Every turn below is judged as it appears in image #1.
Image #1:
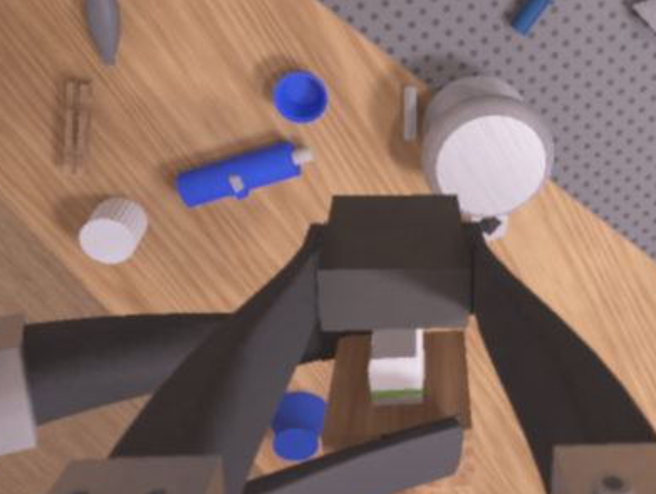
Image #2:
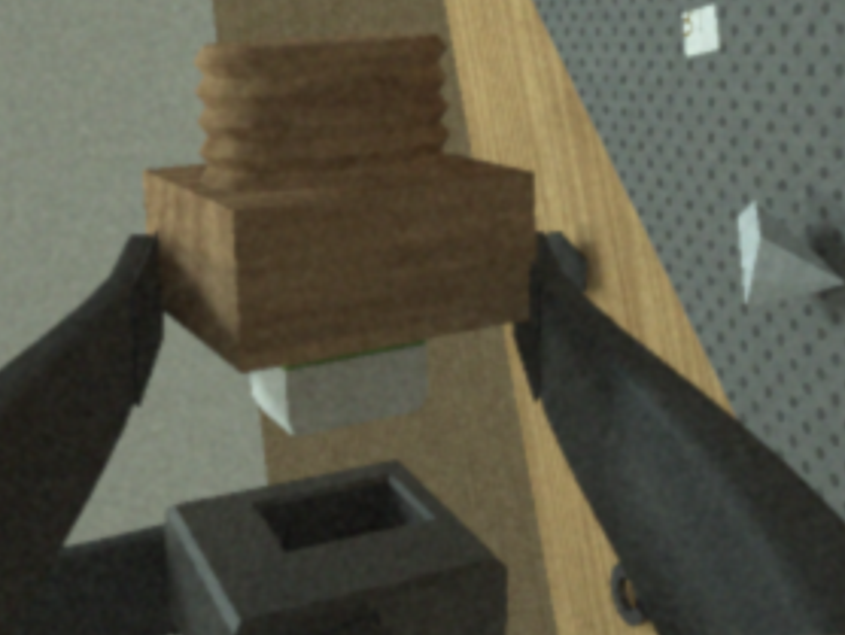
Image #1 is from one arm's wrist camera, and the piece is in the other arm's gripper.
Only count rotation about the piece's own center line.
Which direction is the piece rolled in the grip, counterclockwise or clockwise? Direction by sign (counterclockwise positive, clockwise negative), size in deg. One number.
-24

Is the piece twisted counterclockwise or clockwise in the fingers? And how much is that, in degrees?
24° clockwise
